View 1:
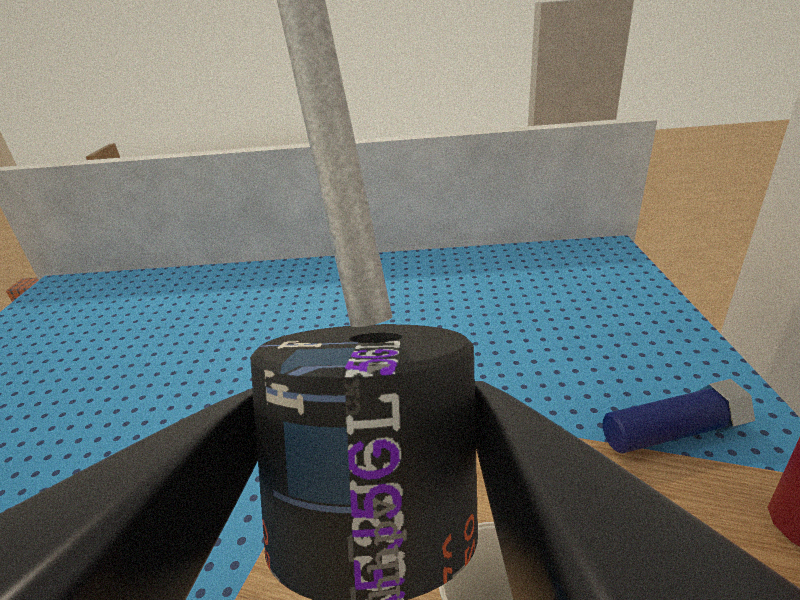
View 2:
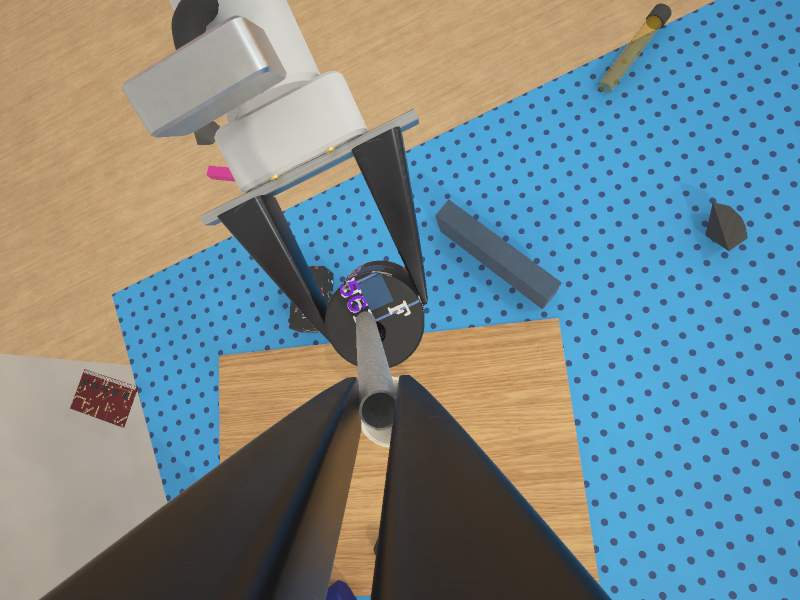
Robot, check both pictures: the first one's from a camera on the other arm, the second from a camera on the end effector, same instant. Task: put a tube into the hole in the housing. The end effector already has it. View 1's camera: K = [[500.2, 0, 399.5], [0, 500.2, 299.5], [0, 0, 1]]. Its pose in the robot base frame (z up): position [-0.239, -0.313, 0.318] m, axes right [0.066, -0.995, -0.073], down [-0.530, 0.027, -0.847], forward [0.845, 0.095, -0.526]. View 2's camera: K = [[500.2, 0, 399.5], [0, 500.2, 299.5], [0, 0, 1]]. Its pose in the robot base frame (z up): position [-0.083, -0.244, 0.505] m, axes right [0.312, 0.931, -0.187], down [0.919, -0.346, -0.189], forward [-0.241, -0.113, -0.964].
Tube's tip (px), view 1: (371,320)
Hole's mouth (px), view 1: (375,337)
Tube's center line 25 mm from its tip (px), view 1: (348,216)
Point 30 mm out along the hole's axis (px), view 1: (370,219)
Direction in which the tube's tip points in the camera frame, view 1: [0.20, 0.97, 0.15]
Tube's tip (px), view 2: (365,321)
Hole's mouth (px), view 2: (373,333)
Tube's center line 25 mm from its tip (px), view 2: (366,329)
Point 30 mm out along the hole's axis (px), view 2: (368,350)
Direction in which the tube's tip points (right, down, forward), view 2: [-0.09, -0.11, 0.99]
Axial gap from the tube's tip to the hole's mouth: 5.8 mm
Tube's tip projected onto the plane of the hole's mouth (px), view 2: (366,318)
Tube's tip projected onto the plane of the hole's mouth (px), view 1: (372,344)
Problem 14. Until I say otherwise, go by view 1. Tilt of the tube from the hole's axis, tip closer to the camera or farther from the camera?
Farther
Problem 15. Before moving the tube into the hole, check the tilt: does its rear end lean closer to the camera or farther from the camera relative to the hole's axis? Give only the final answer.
Closer
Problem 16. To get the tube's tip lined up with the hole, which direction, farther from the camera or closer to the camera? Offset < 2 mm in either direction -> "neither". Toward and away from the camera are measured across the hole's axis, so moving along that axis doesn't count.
Farther
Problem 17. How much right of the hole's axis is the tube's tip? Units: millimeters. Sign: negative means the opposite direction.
-0.9
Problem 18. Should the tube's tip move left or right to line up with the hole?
Right
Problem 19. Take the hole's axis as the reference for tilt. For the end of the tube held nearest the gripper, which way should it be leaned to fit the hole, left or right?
right
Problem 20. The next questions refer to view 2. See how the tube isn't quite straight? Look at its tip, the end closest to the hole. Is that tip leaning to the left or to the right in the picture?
Left
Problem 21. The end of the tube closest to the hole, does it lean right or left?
It leans left.
